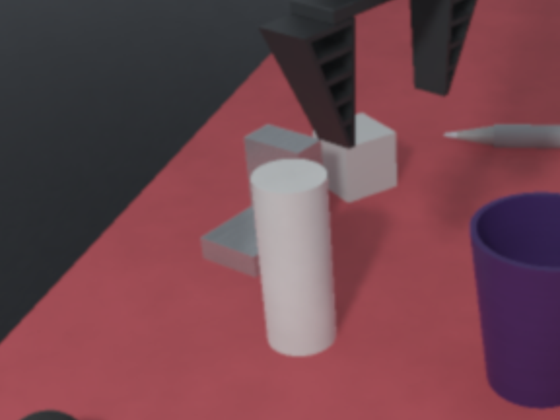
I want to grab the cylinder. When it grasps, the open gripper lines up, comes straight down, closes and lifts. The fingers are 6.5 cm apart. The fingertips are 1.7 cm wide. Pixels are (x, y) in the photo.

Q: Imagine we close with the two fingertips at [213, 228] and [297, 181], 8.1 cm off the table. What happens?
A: It slips out as the fingers close.
